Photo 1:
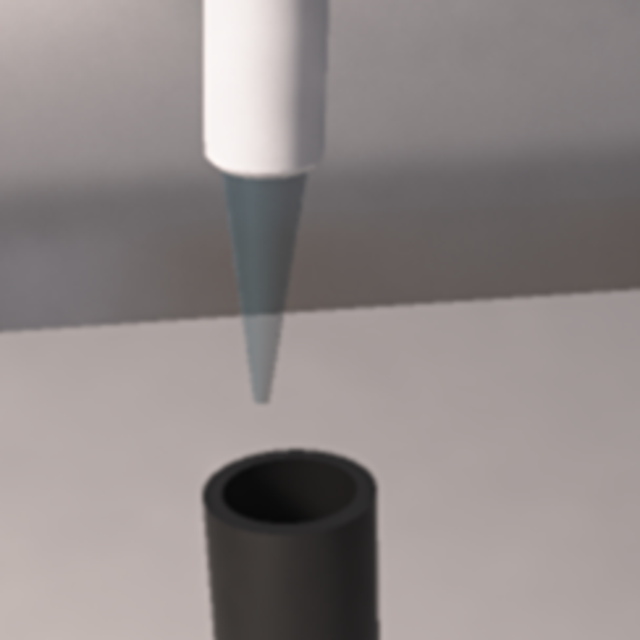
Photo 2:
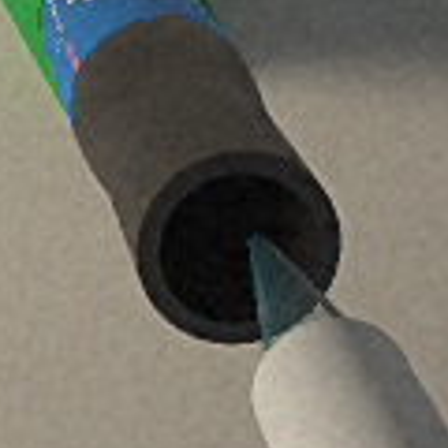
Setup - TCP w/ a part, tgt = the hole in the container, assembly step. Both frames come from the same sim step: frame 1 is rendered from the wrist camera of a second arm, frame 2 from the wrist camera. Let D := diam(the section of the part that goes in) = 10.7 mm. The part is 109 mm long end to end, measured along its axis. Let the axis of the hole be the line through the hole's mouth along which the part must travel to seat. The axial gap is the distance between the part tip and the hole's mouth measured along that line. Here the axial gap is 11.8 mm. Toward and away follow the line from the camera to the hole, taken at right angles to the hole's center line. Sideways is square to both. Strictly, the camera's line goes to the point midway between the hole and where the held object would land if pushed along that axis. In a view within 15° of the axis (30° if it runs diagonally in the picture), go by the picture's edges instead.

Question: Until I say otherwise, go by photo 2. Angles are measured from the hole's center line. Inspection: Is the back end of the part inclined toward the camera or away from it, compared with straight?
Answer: The back end is inclined 4° away from the camera.

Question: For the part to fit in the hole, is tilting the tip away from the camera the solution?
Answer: Yes

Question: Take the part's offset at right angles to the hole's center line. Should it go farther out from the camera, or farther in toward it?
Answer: Farther out from the camera, 4 mm.
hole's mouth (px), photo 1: [289, 490]
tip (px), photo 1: [261, 400]
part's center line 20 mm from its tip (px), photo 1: [263, 260]
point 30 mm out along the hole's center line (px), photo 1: [279, 280]
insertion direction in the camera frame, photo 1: [0.06, 0.86, 0.51]
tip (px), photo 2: [258, 242]
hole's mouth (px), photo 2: [238, 249]
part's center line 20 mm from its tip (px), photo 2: [297, 322]
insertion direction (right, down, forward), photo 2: [0.01, -0.33, 0.95]
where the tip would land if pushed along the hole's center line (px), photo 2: [239, 210]
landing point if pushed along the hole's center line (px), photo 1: [266, 478]

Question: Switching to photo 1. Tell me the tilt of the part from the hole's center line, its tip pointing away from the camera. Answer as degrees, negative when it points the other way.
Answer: 3
